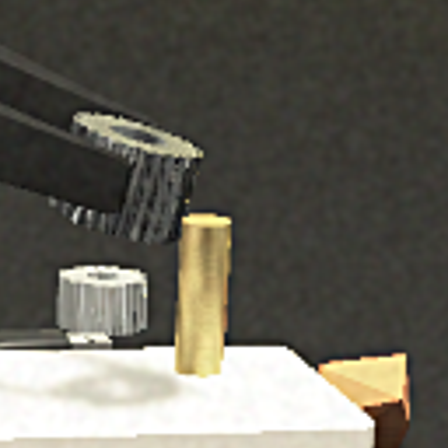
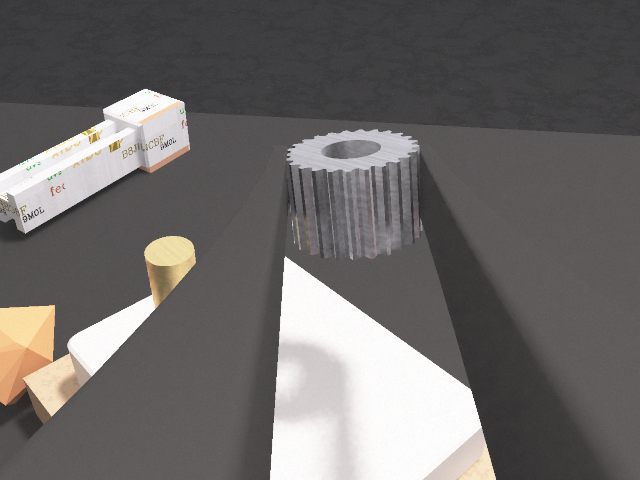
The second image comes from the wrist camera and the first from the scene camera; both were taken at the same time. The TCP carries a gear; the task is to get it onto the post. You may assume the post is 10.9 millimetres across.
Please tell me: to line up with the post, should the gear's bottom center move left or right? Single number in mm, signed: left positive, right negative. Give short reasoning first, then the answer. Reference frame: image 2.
Bottom at (357, 231), post at (169, 250)
Gap along the axis ≈ 6.7 mm
Pushed straight on, it lands at (356, 256)
Its miss has a component of 186.5 px right
Scale that way ≈ 4.53 px/mm
Offset = 186.5 / 4.53 = 41.2 mm
=> 41.2
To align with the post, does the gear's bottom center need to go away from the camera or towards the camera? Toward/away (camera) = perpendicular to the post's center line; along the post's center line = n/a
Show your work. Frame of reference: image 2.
Image 2: bottom at (357, 231), post at (169, 250)
Image 1: bottom at (112, 220), post at (206, 220)
Let g be the gap along the axis, d the offset away from image 2's camera, and s the offset to the right in image 2
s ≈ 41.2 mm
In image 2 it looks -2.3 mm out along the axis: 0.8 g + 0.6 d - 0.1 s = -2.3
In image 1 it looks -19.5 mm across the axis (right is positive): 0.94 d - 0.33 s = -19.5
Solving: g = 7.0 mm, d = -6.3 mm
=> Away
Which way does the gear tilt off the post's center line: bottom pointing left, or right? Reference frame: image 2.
Right
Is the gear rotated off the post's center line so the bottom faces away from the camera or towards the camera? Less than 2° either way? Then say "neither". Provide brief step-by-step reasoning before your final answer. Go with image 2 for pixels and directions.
Bottom at (357, 231)
10 mm back along its center line: (353, 188)
If it were straight, that would be at (359, 192)
The difference has a component of 6.2 px away from the camera
At about 2.72 px/mm, that's 6.2 / 2.72 = 2.3 mm
Its rear end leans asin(2.3 / 10) = 13° that way, so its bottom points towards the camera
=> Towards
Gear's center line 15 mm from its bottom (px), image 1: (133, 151)
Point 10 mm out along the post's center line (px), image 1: (209, 175)
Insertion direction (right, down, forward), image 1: [-0.04, 0.94, 0.33]
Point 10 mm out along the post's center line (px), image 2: (163, 213)
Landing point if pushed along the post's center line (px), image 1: (111, 252)
